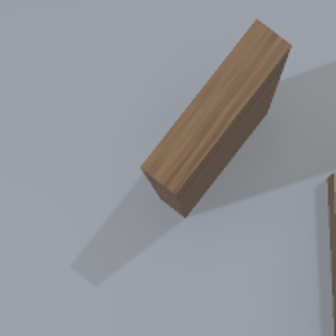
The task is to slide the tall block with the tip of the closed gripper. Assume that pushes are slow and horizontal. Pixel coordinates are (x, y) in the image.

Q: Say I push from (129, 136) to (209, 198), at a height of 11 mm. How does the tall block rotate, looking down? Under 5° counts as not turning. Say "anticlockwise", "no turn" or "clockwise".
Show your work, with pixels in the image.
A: In the image, it goes mostly right.
The center of mass is at (215, 135). Projected to the push's height, it's at (214, 153).
The push's line passes below the center of mass.
Pushing right, below the center of mass, turns it counterclockwise.
Answer: anticlockwise
